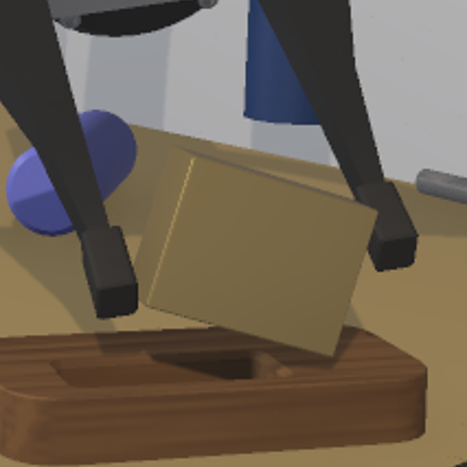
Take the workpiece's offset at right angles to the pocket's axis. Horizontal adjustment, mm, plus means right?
-10.8 mm
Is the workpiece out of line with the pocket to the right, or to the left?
right
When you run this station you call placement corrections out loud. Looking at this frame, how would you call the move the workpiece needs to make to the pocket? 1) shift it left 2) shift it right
1
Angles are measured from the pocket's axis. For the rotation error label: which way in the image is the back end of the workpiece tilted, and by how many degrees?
Right, 15.7°
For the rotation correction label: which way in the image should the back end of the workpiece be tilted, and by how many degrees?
Left, 15.7°
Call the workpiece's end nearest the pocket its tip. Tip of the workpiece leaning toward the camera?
Yes
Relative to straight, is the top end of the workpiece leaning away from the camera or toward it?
It leans 5.5 degrees away from the camera.
